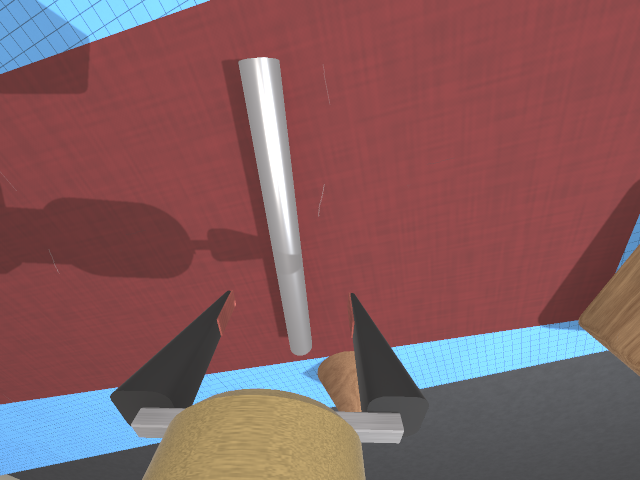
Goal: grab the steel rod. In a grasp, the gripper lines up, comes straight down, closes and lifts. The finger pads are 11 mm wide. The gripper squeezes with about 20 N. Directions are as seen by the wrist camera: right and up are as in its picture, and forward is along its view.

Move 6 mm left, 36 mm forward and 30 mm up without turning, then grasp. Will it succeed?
Yes
